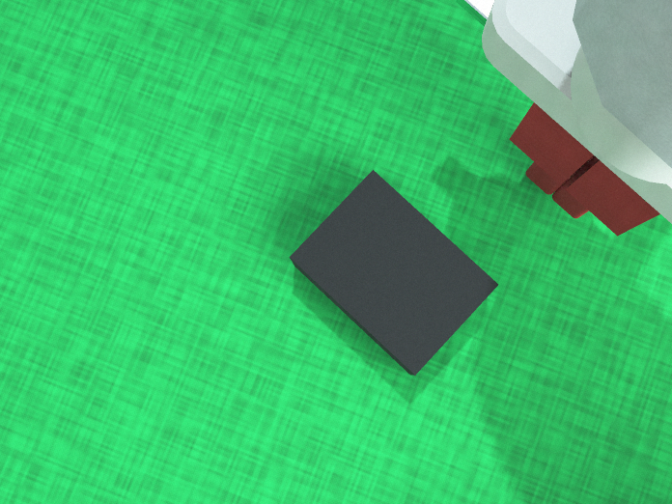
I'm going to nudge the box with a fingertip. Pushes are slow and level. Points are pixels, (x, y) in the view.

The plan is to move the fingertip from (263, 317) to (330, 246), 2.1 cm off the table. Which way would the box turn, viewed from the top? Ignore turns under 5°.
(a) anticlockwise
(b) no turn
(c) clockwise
c
